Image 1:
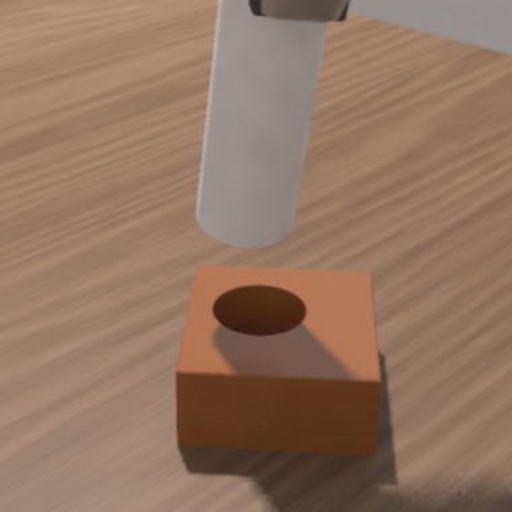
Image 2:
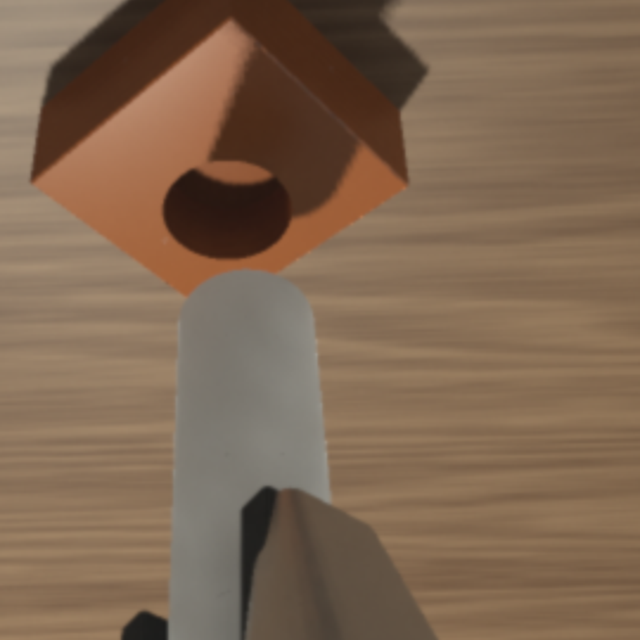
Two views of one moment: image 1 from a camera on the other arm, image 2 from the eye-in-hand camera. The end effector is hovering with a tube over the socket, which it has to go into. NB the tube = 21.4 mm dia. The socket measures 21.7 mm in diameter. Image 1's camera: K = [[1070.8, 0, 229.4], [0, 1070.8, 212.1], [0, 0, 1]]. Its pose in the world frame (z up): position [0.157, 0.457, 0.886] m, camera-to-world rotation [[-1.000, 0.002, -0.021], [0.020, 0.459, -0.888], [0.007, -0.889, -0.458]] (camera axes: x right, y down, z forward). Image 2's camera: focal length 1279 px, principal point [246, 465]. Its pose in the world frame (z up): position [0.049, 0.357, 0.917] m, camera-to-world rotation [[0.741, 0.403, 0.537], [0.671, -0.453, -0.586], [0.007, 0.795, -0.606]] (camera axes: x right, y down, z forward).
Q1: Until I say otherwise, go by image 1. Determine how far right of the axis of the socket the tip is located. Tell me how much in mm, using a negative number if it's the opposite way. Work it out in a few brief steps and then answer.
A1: Tip at [244, 218], socket at [259, 309]
Gap along the axis ≈ 23.8 mm
Pushed straight in, it lands at [243, 310]
Its miss has a component of 16.5 px left
Scale that way ≈ 4.36 px/mm
Offset = 16.5 / 4.36 = 3.8 mm
Final answer: -3.8

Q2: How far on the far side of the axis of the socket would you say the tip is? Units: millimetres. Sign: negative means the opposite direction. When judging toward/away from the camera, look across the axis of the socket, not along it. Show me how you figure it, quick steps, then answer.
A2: Image 1: tip at [244, 218], socket at [259, 309]
Image 2: tip at [246, 325], socket at [227, 212]
Let g be the gap along the axis, d the offset away from image 1's camera, and s the offset to the right in image 1
s ≈ -3.8 mm
In image 1 it looks 19.8 mm out along the axis: 0.84 g + 0.54 d = 19.8
In image 2 it looks 3.0 mm across the axis (right is positive): -0.7 d - 0.72 s = 3.0
Solving: g = 23.8 mm, d = -0.4 mm
Final answer: -0.4

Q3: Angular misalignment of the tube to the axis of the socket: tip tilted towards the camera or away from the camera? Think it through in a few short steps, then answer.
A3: If it were straight, the tube would be seen about 62° from end-on
It's seen about 56° from end-on
Its back end leans 62 - 56 = 6° towards the camera, so its tip points away from the camera
Final answer: away

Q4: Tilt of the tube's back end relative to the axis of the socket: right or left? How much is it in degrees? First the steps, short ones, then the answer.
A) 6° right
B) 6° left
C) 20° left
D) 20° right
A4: Tip at [244, 218]
30 mm back along its center line: [261, 97]
If it were straight, that would be at [246, 89]
The difference has a component of 15.2 px right
At about 4.88 px/mm, that's 15.2 / 4.88 = 3.1 mm
Its back end leans asin(3.1 / 30) = 6° that way, so its tip points left
Final answer: A
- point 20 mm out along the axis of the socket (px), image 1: [261, 232]
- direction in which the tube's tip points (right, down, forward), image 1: [-0.11, 0.82, 0.56]
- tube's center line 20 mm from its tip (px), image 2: [248, 409]
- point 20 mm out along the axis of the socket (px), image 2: [227, 297]
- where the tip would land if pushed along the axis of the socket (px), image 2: [245, 223]

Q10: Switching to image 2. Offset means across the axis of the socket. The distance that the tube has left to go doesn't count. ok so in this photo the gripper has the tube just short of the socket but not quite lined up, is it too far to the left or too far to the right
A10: too far to the right
